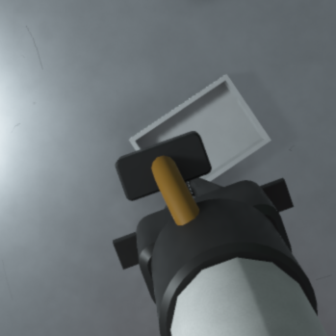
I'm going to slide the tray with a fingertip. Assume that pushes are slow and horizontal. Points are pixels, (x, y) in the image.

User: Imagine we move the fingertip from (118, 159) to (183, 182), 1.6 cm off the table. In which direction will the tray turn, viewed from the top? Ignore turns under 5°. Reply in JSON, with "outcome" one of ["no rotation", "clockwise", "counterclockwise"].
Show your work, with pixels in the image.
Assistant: In the image, it goes mostly right.
The center of mass is at (198, 139).
The push's line passes below the center of mass.
Pushing right, below the center of mass, turns it counterclockwise.
Answer: {"outcome": "counterclockwise"}
